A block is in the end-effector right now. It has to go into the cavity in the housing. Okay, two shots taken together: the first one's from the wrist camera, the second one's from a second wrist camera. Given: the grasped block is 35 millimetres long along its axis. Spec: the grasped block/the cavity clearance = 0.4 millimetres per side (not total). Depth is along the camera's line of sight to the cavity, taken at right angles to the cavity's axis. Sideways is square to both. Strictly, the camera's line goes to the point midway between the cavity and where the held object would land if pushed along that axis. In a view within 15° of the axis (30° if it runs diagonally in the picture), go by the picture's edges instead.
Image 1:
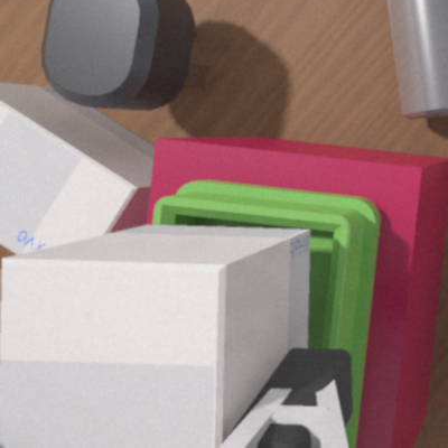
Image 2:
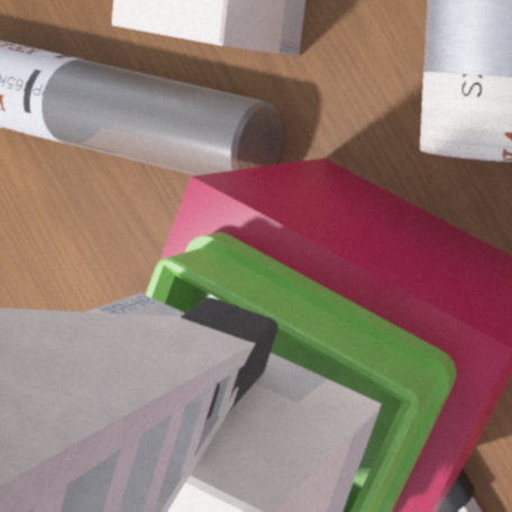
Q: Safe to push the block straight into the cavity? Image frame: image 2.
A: Not yet. Roll the block 5° clockwise, as seen from its rear end. Then slide it straight in.
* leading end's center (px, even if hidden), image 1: (227, 360)
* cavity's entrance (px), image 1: (237, 354)
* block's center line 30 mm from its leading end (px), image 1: (128, 431)
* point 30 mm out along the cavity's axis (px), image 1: (145, 421)
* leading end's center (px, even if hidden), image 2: (237, 417)
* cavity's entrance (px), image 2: (252, 408)
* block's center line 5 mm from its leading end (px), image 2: (220, 430)
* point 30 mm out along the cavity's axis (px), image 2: (128, 496)
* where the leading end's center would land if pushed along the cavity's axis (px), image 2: (251, 408)
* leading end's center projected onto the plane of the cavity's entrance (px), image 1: (237, 353)
